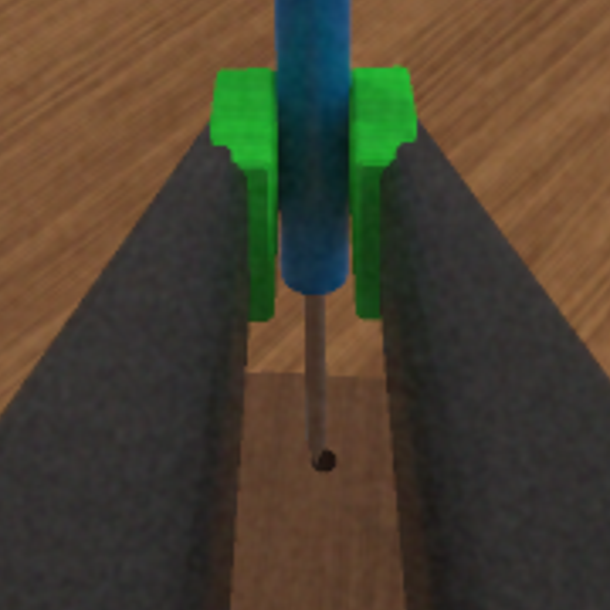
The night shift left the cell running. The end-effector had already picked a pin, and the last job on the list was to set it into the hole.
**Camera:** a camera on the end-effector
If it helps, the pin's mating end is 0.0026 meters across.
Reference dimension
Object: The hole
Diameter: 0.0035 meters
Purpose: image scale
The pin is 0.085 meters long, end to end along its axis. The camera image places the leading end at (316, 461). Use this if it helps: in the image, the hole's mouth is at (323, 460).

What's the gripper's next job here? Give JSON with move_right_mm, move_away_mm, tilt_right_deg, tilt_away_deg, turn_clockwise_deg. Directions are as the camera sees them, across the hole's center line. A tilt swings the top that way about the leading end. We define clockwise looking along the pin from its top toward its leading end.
{"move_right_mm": 1.0, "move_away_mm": 3.0, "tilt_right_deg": 0, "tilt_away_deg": -2, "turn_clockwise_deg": 0}
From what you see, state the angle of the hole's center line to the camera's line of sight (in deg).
37.0
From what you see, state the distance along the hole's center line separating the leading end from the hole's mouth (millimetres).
3.9
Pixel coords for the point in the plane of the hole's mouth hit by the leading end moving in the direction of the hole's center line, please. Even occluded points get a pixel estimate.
(316, 481)
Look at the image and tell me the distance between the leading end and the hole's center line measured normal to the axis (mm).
3.2
